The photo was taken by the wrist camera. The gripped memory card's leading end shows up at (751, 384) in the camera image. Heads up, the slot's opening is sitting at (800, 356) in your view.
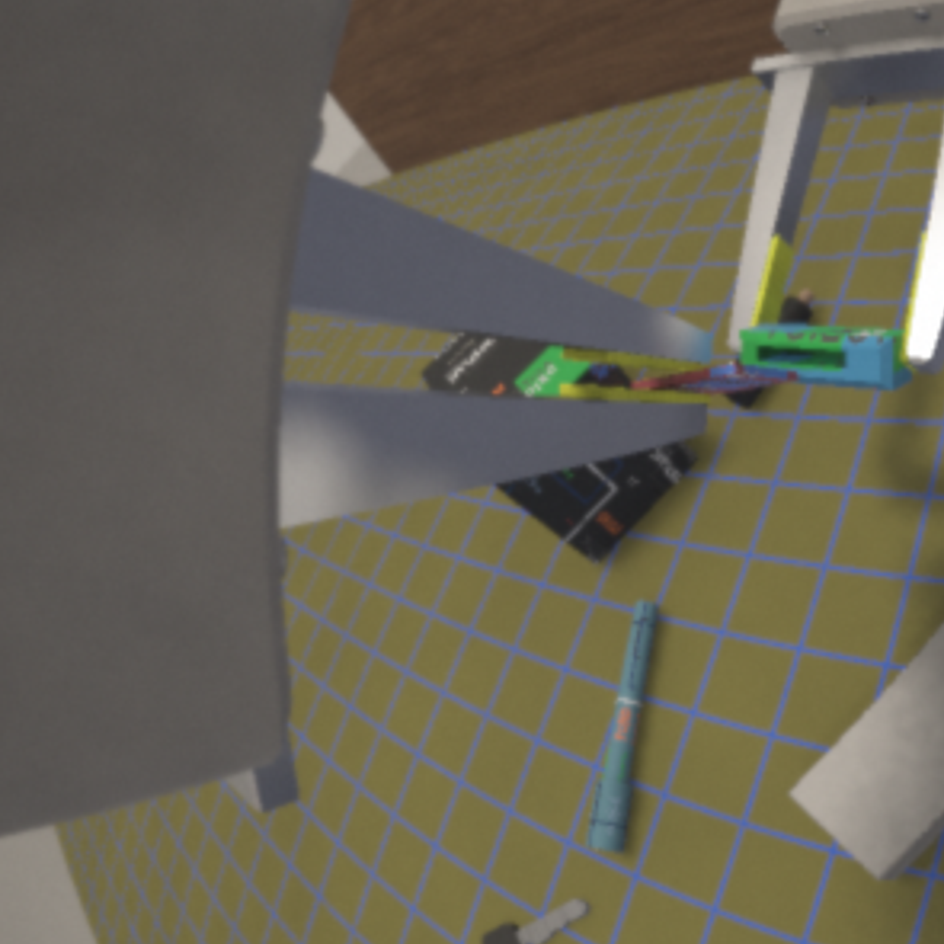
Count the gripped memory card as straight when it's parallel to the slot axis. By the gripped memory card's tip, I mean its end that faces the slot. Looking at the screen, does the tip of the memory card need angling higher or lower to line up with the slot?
Higher

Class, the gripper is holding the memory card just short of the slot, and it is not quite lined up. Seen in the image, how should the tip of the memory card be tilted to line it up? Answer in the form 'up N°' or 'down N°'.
up 10.1°

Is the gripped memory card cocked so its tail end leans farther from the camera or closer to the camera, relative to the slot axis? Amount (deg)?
closer, 12.1 degrees

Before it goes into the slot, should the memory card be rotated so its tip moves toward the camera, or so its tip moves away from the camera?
It should be rotated so its tip moves toward the camera.

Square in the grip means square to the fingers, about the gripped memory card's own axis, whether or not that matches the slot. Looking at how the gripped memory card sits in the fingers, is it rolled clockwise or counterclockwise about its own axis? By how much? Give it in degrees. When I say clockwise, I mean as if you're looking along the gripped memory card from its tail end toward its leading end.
counterclockwise, 12.6 degrees

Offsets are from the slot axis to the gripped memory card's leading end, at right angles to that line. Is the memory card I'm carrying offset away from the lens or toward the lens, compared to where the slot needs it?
It's offset away from the lens.

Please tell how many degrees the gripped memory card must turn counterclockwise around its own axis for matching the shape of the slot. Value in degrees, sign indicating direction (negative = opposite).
-12.6
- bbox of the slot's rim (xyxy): [757, 345, 846, 368]
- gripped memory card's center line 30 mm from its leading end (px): (687, 378)
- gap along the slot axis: 0.020 m
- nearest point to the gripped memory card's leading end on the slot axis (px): (758, 369)
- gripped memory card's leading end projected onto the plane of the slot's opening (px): (793, 369)
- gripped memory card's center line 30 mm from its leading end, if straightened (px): (669, 412)
